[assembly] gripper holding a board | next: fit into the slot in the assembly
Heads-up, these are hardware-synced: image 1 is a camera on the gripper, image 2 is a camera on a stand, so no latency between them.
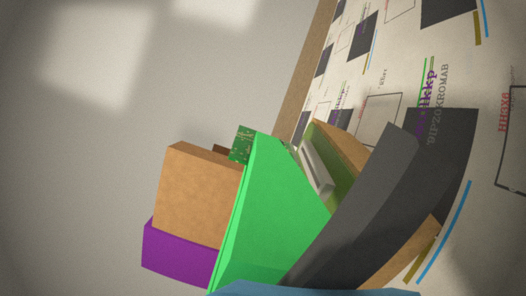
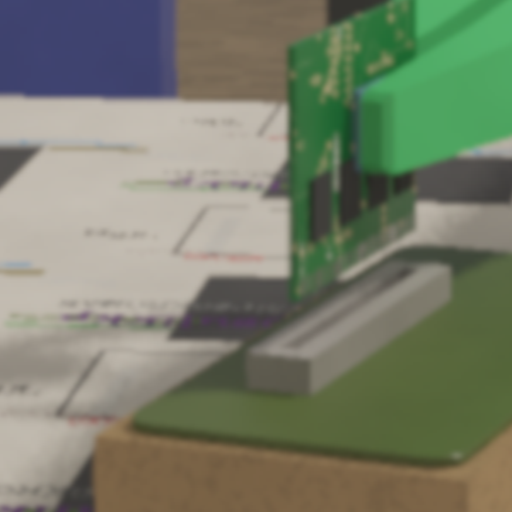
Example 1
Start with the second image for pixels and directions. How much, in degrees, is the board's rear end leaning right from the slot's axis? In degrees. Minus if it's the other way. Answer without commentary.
0
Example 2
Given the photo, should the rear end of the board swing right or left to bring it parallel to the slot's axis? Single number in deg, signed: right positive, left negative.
0
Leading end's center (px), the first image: [298, 160]
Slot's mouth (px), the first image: [308, 163]
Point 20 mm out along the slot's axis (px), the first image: [284, 154]
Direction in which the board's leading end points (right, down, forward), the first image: [0.93, 0.32, 0.15]
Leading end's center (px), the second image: [355, 264]
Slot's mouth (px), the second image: [353, 307]
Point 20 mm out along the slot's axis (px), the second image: [352, 206]
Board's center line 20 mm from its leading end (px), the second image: [354, 163]
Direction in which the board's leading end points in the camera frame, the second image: [0.00, 0.98, 0.19]
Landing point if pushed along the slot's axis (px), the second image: [355, 307]
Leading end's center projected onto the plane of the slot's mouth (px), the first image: [308, 164]
